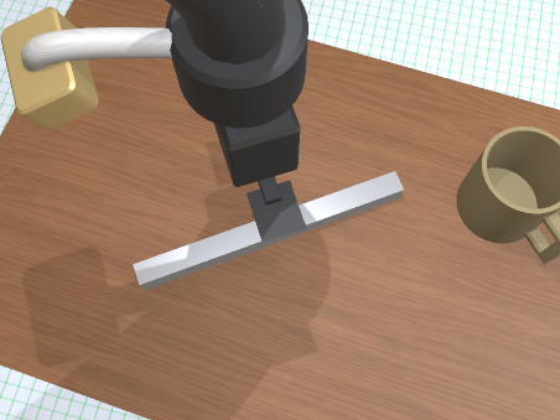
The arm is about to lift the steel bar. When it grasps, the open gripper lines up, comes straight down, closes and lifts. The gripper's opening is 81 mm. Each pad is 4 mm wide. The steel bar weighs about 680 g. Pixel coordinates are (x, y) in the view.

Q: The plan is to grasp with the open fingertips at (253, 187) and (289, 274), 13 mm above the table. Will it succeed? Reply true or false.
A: true
